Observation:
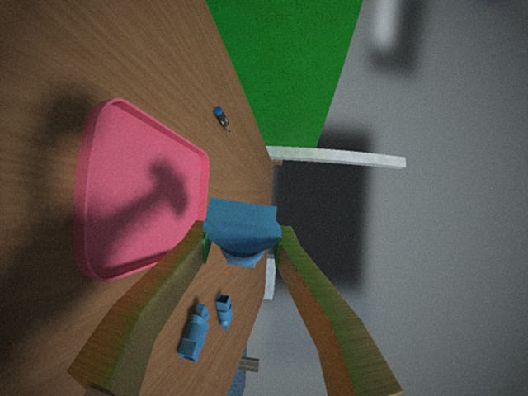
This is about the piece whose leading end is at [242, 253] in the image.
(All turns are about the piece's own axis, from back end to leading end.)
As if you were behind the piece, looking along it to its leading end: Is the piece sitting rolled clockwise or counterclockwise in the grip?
Clockwise
